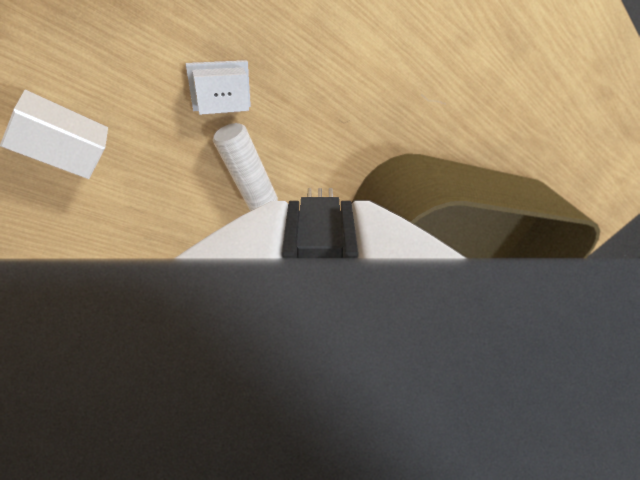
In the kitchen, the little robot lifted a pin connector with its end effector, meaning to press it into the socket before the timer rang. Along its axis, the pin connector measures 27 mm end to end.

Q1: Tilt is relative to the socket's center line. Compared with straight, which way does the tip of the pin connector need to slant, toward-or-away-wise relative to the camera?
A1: Toward the camera
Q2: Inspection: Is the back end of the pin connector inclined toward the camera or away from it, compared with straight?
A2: The back end is inclined 14° toward the camera.
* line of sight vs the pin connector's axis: 26°
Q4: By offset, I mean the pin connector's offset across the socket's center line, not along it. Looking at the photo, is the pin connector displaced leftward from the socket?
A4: No
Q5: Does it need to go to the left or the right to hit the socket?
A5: left
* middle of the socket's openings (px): [222, 94]
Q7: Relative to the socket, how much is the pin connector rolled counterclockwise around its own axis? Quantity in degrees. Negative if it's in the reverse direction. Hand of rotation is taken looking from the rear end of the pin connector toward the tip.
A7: 2
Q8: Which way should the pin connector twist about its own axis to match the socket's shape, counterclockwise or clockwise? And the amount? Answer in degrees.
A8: clockwise, 2°
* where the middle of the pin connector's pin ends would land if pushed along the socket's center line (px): [256, 75]
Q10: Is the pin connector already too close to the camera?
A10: Yes
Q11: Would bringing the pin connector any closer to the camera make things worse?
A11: Yes
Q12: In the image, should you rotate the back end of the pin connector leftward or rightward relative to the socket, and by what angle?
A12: Rightward, 14°
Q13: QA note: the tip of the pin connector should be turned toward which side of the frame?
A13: Left
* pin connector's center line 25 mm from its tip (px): [320, 247]
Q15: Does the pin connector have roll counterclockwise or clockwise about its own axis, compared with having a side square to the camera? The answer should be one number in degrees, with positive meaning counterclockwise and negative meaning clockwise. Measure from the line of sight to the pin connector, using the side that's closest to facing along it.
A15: 0
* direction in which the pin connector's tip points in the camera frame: [0.00, -0.55, 0.84]
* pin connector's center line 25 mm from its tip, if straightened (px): [358, 258]
